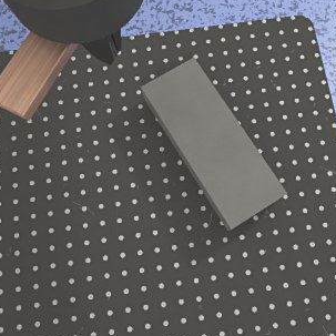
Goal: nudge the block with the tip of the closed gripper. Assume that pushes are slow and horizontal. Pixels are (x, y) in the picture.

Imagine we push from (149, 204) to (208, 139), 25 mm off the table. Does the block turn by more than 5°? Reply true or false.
false
